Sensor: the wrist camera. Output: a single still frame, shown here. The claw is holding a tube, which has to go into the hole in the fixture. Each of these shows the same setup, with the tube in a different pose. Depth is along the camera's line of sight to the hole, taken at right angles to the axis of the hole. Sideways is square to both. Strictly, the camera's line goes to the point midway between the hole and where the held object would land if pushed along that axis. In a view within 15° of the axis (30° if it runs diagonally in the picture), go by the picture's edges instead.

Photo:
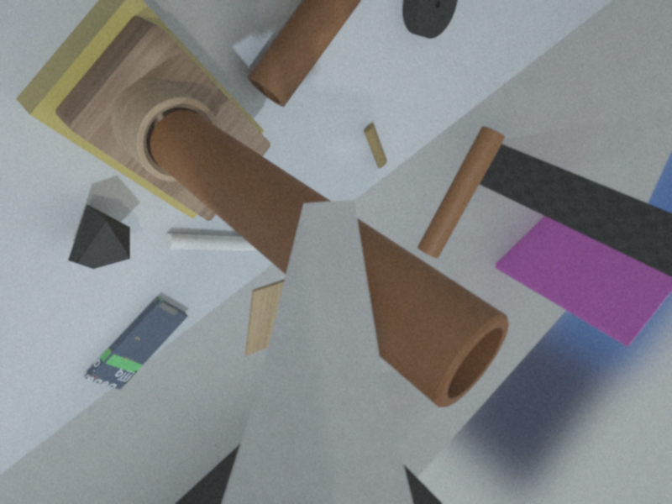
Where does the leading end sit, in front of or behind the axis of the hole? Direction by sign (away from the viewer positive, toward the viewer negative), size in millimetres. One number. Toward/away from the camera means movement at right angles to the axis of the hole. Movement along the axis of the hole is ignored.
0.0
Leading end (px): (182, 142)
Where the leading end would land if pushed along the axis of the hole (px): (180, 141)

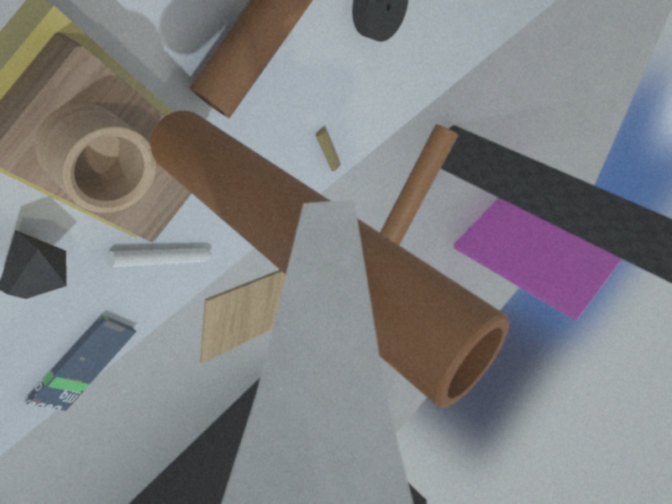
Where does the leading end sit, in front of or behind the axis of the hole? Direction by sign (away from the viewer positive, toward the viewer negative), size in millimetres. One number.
11.7
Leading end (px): (182, 142)
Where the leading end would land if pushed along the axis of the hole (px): (176, 138)

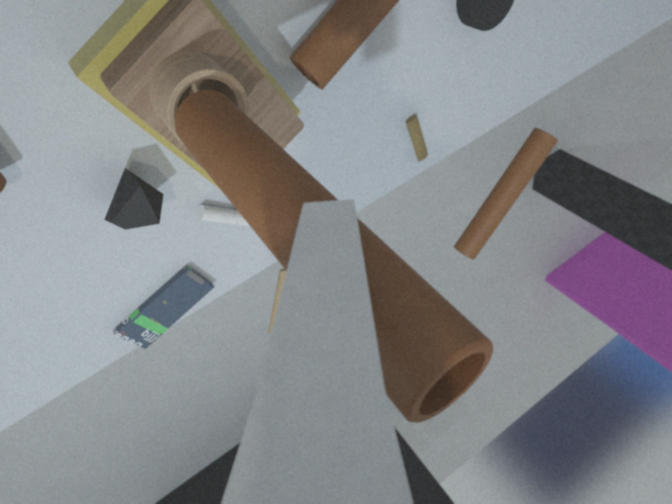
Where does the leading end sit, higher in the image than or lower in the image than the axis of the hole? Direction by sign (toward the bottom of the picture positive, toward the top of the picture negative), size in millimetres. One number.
0.4
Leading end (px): (206, 121)
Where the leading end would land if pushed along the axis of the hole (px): (201, 116)

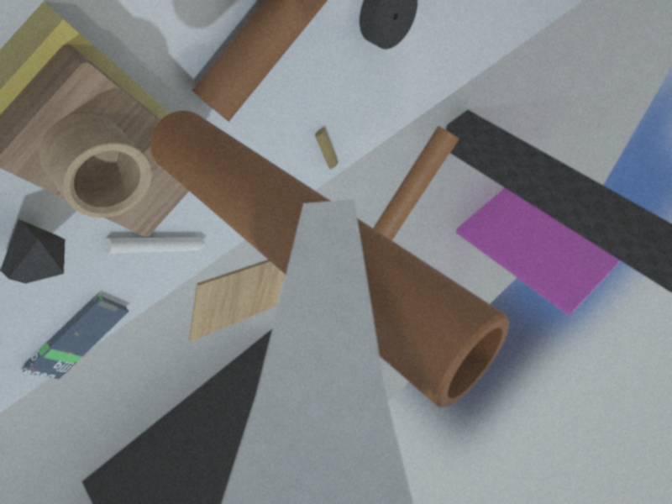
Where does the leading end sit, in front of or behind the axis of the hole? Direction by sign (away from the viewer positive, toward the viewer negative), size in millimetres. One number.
-2.6
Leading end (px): (182, 142)
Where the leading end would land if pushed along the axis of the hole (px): (167, 129)

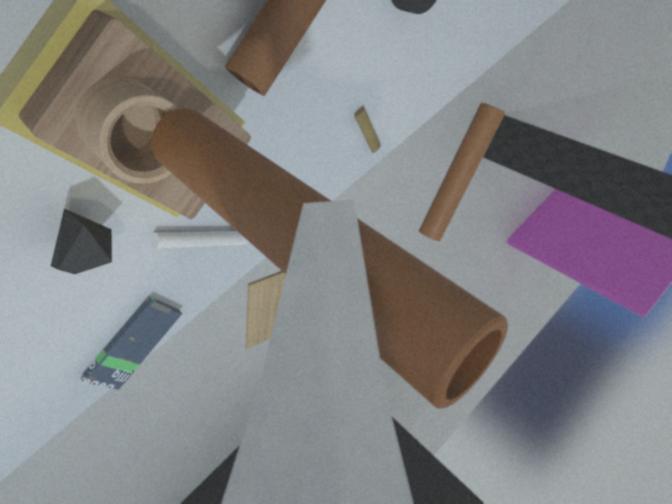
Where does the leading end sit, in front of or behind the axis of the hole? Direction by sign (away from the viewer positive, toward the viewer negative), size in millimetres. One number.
9.9
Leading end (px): (183, 140)
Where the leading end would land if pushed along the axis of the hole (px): (180, 138)

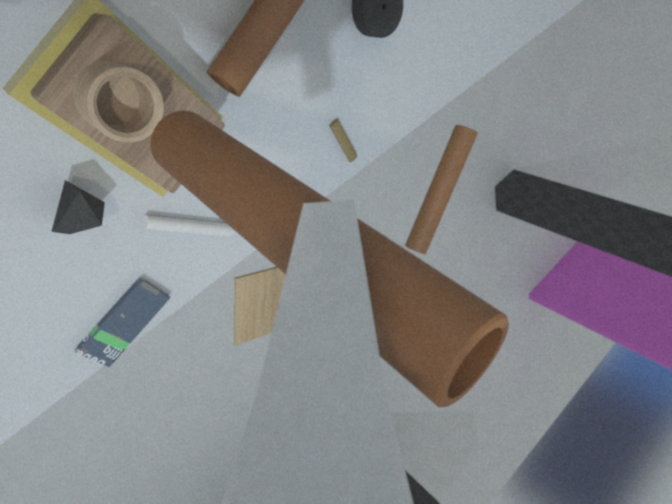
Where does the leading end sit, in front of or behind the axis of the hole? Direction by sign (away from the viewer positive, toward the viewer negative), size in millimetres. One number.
3.7
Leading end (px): (182, 142)
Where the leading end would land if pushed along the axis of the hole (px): (132, 115)

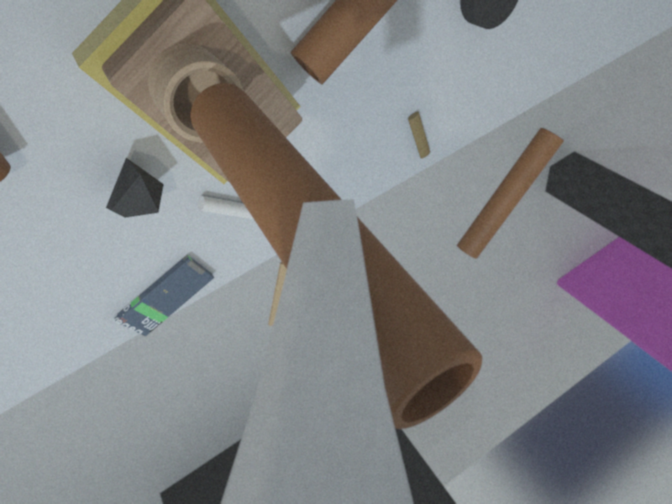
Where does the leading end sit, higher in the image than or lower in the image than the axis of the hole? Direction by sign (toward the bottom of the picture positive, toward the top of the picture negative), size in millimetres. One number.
-0.2
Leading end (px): (222, 114)
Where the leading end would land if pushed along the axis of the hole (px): (211, 102)

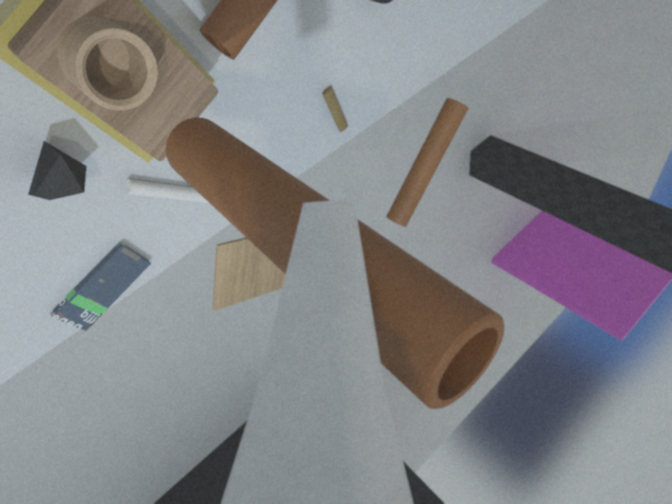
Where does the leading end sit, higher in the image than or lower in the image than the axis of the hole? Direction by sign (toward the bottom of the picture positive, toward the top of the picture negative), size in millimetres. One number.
18.9
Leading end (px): (196, 148)
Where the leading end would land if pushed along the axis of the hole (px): (144, 109)
